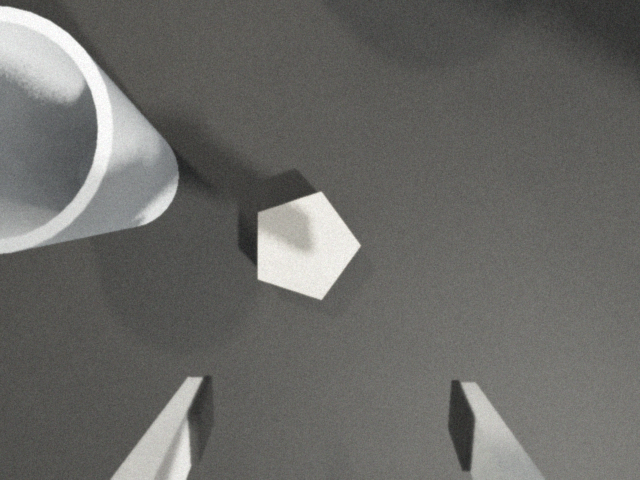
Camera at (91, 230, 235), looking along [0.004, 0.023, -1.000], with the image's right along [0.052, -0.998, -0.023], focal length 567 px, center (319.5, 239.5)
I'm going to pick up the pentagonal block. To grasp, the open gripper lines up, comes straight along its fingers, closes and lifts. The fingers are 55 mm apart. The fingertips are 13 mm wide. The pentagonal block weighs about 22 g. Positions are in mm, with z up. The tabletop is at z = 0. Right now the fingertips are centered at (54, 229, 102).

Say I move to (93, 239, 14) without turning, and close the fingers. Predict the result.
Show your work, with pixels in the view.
Open fingertips: (241, 236) and (382, 238)
Their height above the table: 14 mm
Way in: clear.
The fingers overlap it by 11 mm from their tips.
Width at the pads: 37 mm
Once gripped, the pads press on it head-on.
Weight: about 22 g
Center of mass: (305, 245)
The pads can hold that.
Answer: It's held firmly, and lifts cleanly.

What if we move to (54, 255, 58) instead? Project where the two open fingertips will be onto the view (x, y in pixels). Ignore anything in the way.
(160, 355) and (335, 358)

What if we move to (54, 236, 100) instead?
(187, 395) and (418, 400)
